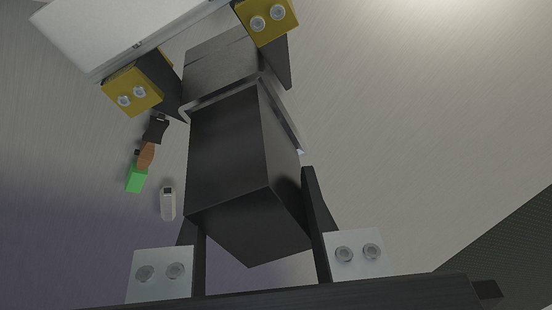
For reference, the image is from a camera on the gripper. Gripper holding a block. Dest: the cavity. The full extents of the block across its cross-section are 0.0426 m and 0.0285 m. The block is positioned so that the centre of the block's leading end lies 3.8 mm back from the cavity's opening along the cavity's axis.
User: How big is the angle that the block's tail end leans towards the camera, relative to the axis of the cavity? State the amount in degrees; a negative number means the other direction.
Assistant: 0

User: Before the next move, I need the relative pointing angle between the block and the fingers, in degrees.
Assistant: 0°

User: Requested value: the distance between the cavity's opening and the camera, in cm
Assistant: 15.7 cm

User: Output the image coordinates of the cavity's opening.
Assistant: (249, 133)

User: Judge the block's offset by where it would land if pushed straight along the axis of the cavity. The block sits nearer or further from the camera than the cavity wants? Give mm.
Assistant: Nearer, 4 mm.

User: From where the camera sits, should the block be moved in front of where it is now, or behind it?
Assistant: behind

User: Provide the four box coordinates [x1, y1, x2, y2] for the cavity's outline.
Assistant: [190, 82, 299, 173]

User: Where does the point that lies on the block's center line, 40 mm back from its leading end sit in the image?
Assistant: (255, 211)

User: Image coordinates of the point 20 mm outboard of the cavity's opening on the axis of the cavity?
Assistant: (251, 167)

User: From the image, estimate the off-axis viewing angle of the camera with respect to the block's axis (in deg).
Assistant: 43°

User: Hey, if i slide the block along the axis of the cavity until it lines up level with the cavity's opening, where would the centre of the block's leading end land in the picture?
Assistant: (248, 127)

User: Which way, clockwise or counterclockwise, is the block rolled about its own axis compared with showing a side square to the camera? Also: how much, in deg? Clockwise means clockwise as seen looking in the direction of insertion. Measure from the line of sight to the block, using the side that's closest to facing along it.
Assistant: Counterclockwise, 24°

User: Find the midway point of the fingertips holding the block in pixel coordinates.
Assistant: (253, 175)

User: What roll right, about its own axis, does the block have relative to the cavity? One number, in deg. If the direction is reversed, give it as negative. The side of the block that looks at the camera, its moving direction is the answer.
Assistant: 0

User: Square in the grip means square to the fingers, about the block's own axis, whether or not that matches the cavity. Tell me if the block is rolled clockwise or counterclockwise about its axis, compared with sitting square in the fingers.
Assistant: Counterclockwise
